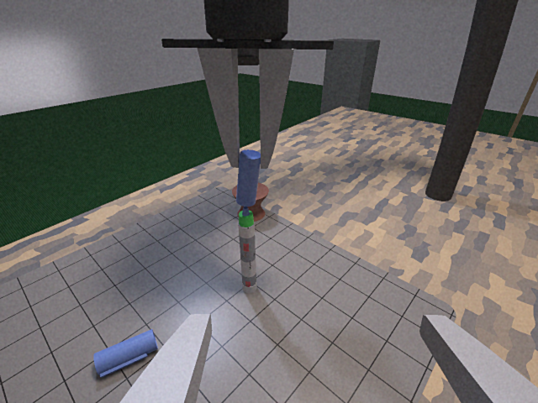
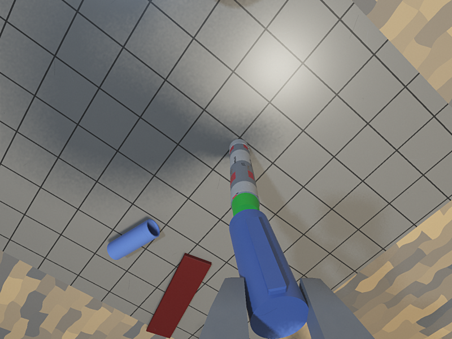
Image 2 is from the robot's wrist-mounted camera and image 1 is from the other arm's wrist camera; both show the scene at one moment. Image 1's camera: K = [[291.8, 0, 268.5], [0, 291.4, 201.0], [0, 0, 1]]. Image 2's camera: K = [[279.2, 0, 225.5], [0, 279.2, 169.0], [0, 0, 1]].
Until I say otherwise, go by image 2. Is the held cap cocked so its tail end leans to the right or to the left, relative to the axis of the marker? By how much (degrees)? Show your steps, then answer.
Leading end at [248, 225]
50 mm back along its center line: [278, 314]
If it were straight, that would be at [259, 314]
The difference has a component of 19.3 px to the right
At about 3.04 px/mm, that's 19.3 / 3.04 = 6.3 mm
Its tail end leans asin(6.3 / 50) = 7° that way, so its leading end points to the left
=> 7 degrees right

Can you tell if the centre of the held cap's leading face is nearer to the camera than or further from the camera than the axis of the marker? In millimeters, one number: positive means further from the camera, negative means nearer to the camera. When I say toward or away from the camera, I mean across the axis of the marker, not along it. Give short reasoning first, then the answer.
Image 2: leading end at [248, 225], marker at [247, 223]
Image 1: leading end at [245, 201], marker at [245, 207]
Let g be the gap along the axis, d the offset away from image 2's camera, and s the offset to the right in image 2
s ≈ 0.5 mm
In image 2 it looks 1.0 mm out along the axis: 0.57 g + 0.82 d = 1.0
In image 1 it looks 6.5 mm out along the axis: 0.83 g - 0.55 d - 0.03 s = 6.5
Solving: g = 5.9 mm, d = -2.9 mm
=> -2.9

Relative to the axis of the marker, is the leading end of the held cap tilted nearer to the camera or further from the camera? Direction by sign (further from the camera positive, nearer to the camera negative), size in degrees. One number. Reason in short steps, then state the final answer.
If it were straight, the held cap would be seen about 35° from end-on
It's seen about 37° from end-on
Its tail end leans 37 - 35 = 2° further from the camera, so its leading end points nearer to the camera
=> -2
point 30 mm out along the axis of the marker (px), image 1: [244, 181]
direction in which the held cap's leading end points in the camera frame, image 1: [-0.13, 0.83, 0.54]
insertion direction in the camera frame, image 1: [0.00, 0.85, 0.53]
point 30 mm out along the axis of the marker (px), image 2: [252, 265]
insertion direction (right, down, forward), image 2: [0.00, -0.40, 0.92]
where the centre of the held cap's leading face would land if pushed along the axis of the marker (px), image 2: [247, 218]
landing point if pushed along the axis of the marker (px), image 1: [246, 206]

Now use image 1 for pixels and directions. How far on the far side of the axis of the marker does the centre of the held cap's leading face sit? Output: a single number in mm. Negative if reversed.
2.8

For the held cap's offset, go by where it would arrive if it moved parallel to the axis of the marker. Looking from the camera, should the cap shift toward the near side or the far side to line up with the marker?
Near side
